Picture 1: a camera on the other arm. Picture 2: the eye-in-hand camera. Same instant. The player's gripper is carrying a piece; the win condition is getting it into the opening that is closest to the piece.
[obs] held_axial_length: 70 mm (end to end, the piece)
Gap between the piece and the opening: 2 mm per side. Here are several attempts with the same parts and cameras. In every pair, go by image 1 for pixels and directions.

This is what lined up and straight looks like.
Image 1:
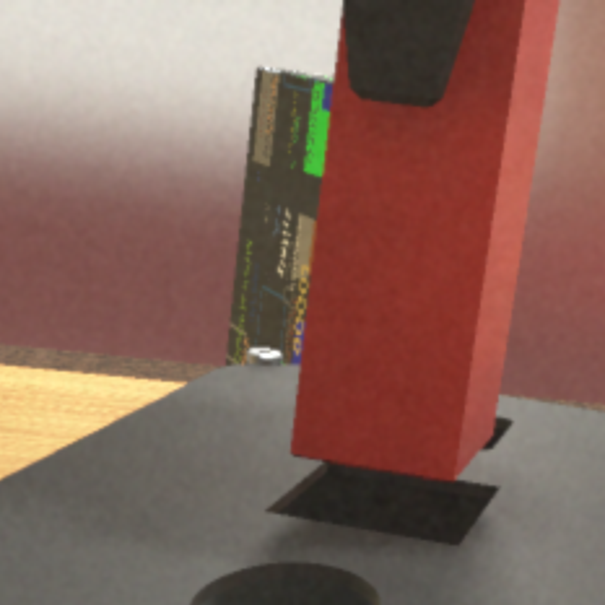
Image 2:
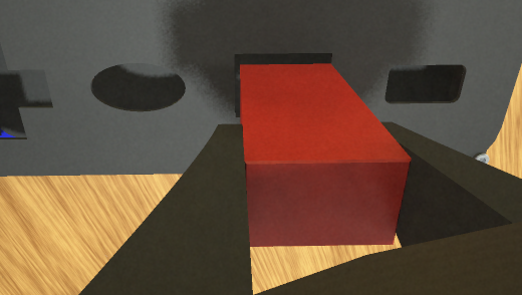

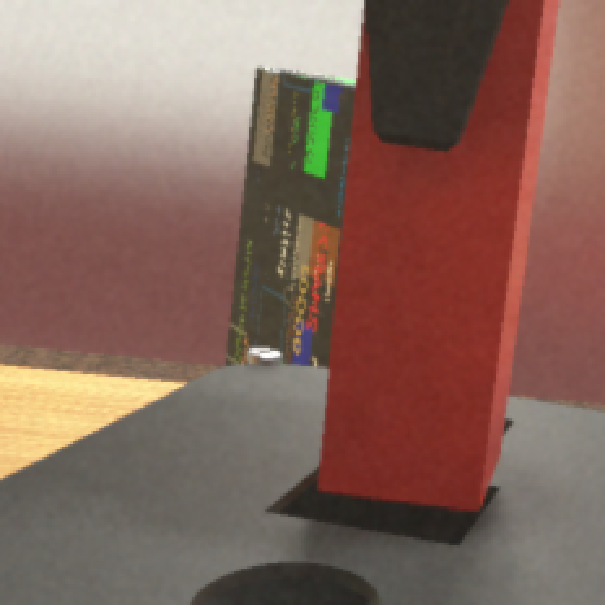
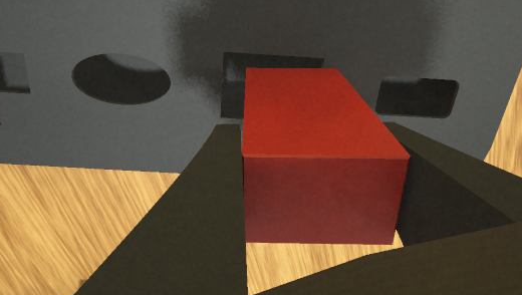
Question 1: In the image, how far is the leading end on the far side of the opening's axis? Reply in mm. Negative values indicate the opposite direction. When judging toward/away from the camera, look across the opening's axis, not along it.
+7
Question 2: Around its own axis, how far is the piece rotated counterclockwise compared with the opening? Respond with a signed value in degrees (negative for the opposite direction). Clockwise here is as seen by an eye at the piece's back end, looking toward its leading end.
+4
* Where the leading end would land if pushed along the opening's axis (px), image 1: [411, 489]

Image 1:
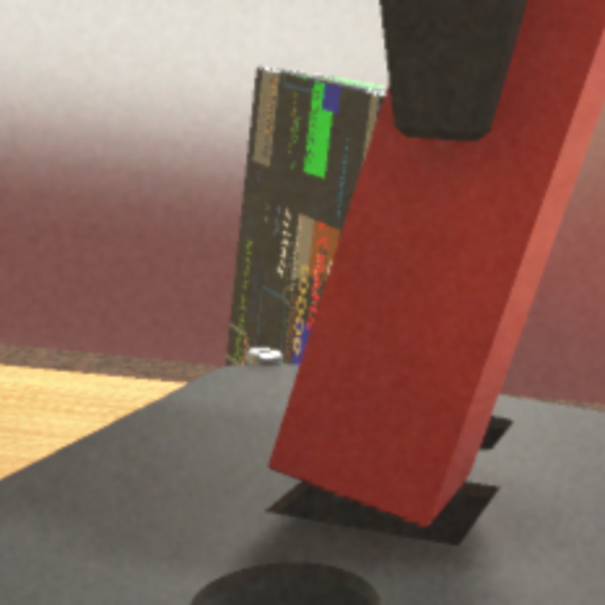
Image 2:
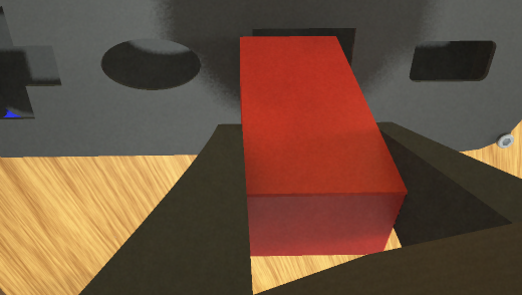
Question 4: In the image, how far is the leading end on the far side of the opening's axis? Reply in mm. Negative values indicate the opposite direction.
-6
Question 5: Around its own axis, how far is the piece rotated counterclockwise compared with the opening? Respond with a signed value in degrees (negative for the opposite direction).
0
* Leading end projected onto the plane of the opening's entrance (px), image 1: [368, 507]

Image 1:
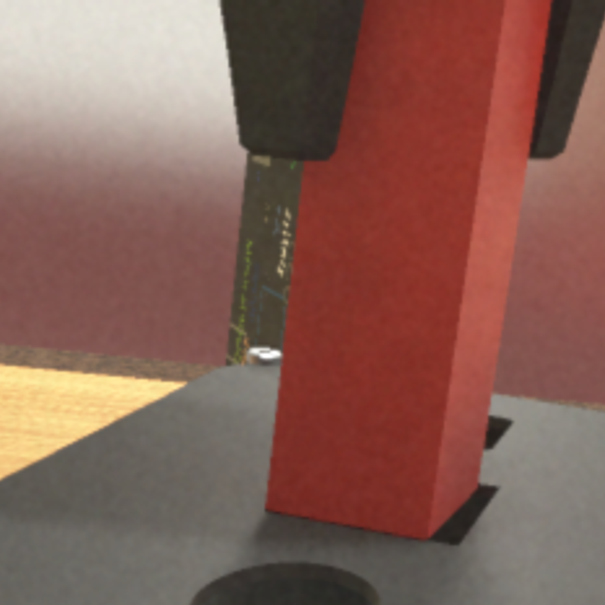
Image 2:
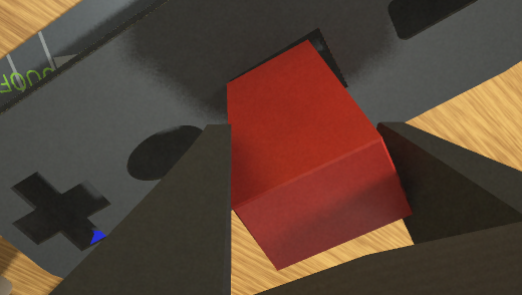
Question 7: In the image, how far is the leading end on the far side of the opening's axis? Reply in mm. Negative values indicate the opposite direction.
-3
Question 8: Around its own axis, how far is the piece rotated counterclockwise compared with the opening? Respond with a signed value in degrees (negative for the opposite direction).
-2
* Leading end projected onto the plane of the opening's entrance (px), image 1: [375, 502]

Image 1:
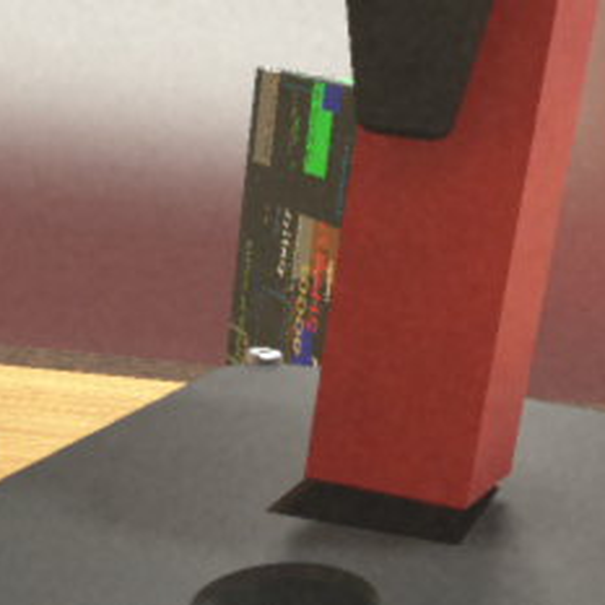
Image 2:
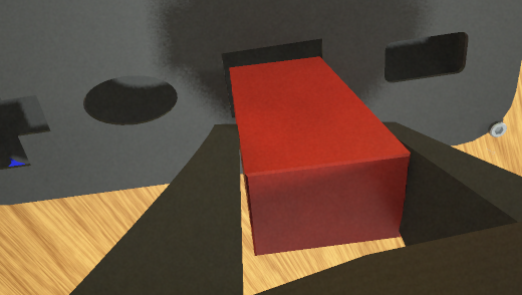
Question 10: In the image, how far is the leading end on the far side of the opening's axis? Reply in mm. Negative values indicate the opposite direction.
-1
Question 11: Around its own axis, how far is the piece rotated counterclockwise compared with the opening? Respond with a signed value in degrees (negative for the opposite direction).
-2
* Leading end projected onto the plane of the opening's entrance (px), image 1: [408, 502]
